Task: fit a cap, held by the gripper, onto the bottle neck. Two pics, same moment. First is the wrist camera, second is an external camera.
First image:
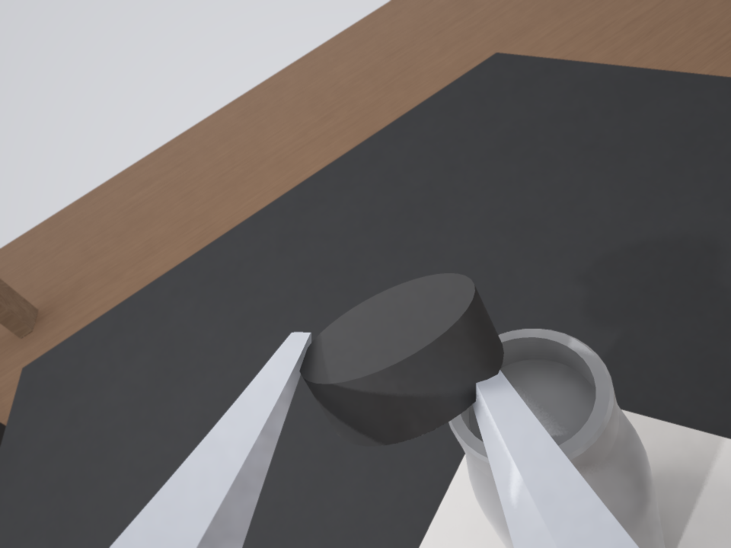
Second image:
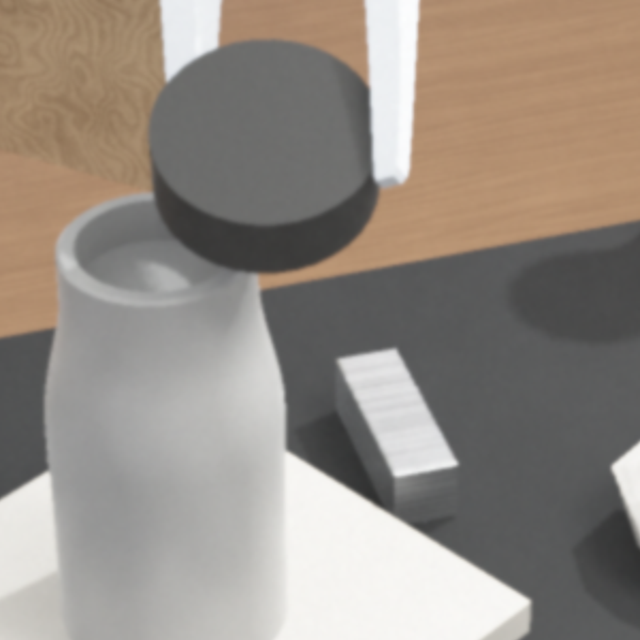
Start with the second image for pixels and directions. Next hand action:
Swing the cap's top 21 degrees further from the camera, pivoting on its bottom. Move the cap 28 mm to the left and 4 mm further from the camera. Then slide it straight on.

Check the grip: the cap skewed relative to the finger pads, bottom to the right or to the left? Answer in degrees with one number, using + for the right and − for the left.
-27
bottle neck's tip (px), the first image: (522, 390)
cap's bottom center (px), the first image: (414, 379)
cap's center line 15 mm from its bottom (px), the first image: (392, 338)
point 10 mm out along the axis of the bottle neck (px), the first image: (514, 371)
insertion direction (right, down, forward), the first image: [0.42, 0.70, 0.57]
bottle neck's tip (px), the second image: (155, 244)
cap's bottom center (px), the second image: (266, 180)
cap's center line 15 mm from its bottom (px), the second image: (265, 143)
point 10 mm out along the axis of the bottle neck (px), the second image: (154, 211)
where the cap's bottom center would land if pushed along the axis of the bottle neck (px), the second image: (267, 250)
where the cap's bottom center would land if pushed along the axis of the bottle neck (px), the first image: (437, 416)
